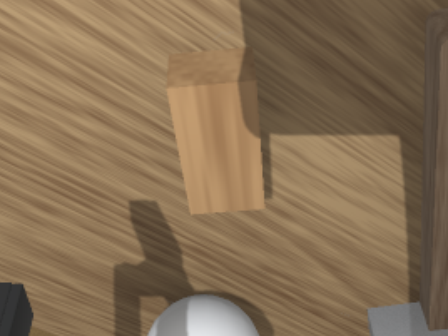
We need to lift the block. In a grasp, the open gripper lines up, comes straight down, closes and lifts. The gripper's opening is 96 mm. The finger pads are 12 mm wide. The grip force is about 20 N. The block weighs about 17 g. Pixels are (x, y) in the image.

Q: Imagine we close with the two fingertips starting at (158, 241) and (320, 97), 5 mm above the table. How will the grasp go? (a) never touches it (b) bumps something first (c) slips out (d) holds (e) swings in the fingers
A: c
